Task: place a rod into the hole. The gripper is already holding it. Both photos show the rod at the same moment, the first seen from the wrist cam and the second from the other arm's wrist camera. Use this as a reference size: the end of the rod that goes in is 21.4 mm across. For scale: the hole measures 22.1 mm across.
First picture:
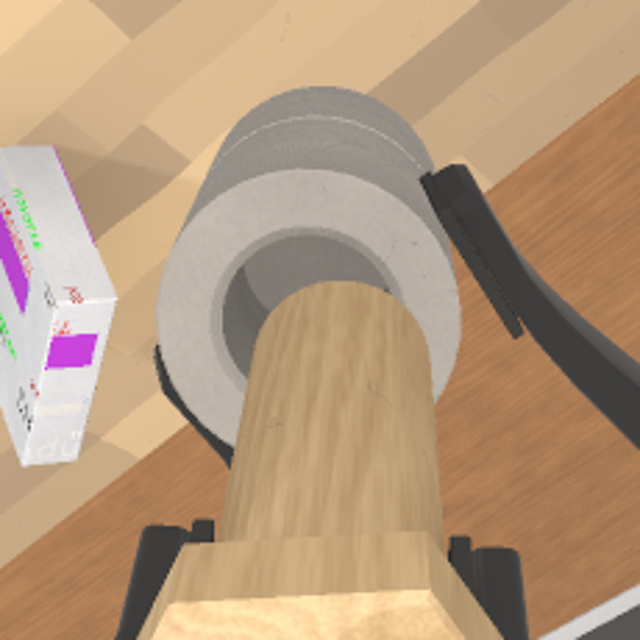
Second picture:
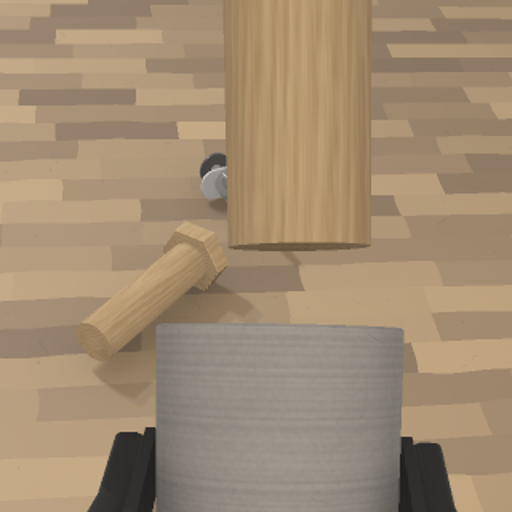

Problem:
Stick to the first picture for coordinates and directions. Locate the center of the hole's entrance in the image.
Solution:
[308, 325]

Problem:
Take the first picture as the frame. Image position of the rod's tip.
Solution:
[341, 367]

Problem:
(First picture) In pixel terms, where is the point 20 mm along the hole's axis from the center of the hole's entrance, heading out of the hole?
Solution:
[302, 371]

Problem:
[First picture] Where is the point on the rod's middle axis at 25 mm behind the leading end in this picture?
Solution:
[337, 446]

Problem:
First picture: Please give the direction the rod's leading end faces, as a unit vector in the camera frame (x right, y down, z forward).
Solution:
[0.00, -0.48, 0.88]

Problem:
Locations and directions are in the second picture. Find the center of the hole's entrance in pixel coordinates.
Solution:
[280, 326]

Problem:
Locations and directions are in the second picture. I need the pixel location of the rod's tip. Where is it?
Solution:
[299, 247]

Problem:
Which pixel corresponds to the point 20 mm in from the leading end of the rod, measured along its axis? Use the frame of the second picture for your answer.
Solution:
[298, 107]

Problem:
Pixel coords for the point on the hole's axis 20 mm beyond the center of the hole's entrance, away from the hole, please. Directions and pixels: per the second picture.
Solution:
[282, 194]

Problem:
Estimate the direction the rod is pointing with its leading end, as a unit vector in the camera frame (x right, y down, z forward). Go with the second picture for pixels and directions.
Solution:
[0.01, 0.98, 0.17]

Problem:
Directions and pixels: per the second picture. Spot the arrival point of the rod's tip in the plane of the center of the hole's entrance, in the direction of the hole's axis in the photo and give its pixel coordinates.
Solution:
[298, 326]

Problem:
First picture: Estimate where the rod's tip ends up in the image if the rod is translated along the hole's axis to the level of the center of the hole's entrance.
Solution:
[343, 339]

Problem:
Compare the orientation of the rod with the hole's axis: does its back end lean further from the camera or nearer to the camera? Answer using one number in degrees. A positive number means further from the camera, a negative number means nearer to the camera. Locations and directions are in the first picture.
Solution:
+2.8

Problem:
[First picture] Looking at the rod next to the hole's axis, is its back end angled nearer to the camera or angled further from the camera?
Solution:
Further

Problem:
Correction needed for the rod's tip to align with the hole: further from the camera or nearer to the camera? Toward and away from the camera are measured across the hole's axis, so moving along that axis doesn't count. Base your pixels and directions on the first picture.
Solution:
Nearer

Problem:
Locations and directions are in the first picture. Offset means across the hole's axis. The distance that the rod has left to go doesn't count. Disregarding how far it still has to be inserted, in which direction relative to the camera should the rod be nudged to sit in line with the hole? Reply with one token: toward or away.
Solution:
toward

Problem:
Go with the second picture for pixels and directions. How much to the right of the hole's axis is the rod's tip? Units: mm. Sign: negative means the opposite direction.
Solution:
+2.8

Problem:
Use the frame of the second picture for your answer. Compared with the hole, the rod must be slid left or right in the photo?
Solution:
Left

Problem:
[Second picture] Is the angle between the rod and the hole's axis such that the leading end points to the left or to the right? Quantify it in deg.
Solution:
1.6 degrees right

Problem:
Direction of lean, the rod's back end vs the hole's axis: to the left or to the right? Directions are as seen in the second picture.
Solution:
Left
